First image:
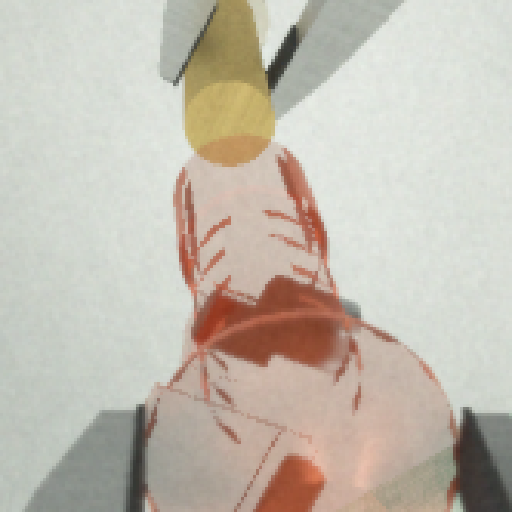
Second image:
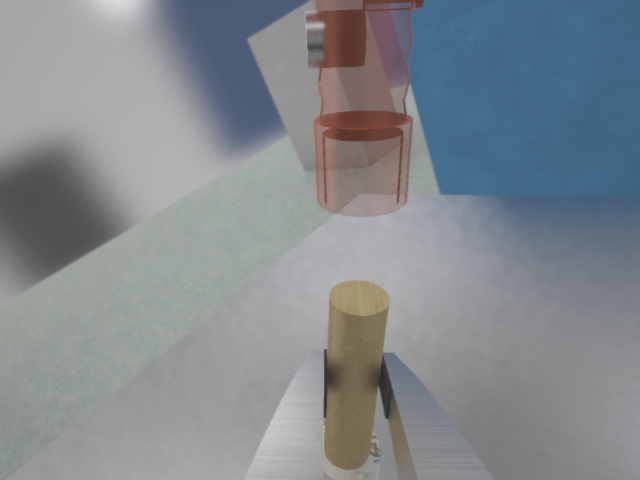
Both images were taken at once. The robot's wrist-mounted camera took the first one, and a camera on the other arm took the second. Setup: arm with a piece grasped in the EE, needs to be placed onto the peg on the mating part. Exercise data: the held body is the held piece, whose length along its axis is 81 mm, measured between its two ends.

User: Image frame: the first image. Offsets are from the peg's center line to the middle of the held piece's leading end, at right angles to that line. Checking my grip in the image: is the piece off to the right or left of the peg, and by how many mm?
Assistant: Right, 0.7 mm
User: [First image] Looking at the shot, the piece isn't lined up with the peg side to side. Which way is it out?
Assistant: Right
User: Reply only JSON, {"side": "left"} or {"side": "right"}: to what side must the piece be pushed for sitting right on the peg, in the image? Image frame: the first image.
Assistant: {"side": "left"}
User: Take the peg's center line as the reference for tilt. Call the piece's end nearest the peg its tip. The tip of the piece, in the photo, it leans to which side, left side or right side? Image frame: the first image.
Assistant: left
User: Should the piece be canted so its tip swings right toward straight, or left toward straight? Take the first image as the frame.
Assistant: Right
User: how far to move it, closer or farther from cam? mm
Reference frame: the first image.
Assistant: closer, 1.5 mm
